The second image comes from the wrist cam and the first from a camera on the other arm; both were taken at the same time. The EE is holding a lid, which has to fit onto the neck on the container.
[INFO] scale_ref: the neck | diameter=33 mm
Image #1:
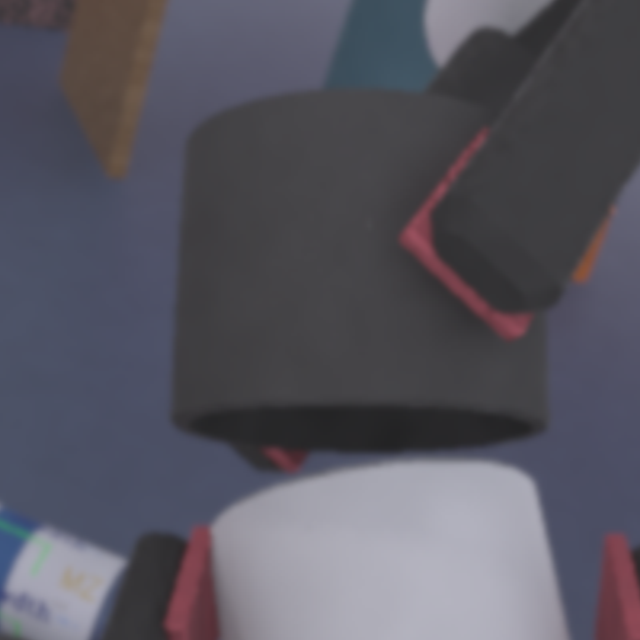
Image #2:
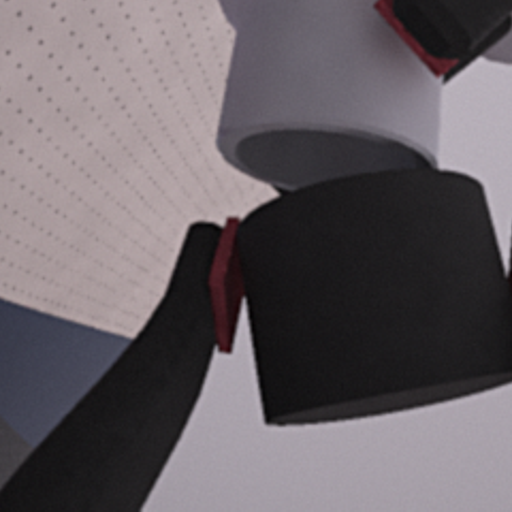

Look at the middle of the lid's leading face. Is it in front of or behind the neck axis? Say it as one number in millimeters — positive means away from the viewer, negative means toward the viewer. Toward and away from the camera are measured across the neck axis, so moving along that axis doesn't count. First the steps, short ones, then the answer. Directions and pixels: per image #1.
Image #1: leading end at (360, 431), neck at (371, 513)
Image #2: leading end at (361, 216), neck at (325, 164)
Let g be the gap along the axis, d the offset away from image #1's camera, and s the offset to the right in image #1
s ≈ 0.2 mm
In image #1 it looks 8.2 mm out along the axis: 0.96 g - 0.29 d = 8.2
In image #2 it looks 6.1 mm across the axis (right is positive): -0.89 d + 0.45 s = 6.1
Solving: g = 6.5 mm, d = -6.8 mm
=> -6.8
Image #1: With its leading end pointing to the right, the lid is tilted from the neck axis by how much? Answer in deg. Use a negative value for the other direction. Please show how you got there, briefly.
Leading end at (360, 431)
20 mm back along its center line: (361, 236)
If it were straight, that would be at (332, 255)
The difference has a component of 31.4 px to the right
At about 9.65 px/mm, that's 31.4 / 9.65 = 3.3 mm
Its tail end leans asin(3.3 / 20) = 9° that way, so its leading end points to the left
=> -9
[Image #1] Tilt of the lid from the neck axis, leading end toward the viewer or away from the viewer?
Away
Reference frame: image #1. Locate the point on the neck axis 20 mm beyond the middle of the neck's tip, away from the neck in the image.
(342, 337)
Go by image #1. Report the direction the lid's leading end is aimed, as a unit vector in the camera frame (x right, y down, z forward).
[0.01, 0.93, -0.38]
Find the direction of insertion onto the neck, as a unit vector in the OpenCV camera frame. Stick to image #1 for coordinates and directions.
[0.18, 0.81, -0.55]
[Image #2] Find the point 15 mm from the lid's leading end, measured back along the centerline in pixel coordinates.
(380, 313)
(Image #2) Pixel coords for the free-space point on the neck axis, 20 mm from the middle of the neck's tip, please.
(310, 296)
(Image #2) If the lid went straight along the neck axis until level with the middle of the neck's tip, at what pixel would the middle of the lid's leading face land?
(365, 175)
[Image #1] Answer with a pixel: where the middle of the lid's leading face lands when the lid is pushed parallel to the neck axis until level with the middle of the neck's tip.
(370, 494)
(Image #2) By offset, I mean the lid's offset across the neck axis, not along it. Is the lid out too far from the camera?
Yes
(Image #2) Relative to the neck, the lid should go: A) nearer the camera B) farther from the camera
A
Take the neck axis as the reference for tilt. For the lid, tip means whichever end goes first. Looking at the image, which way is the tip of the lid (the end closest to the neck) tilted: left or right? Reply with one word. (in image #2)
left
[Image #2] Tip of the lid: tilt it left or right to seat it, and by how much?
Right by 15°
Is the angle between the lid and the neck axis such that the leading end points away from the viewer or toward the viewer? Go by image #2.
Away
